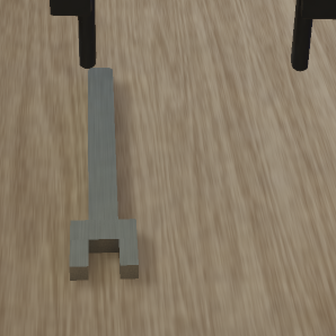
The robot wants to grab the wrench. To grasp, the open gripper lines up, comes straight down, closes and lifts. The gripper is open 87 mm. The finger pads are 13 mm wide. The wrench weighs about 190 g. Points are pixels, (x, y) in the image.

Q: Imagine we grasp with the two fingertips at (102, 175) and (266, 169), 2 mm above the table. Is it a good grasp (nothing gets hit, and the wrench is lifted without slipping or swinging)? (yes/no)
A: no
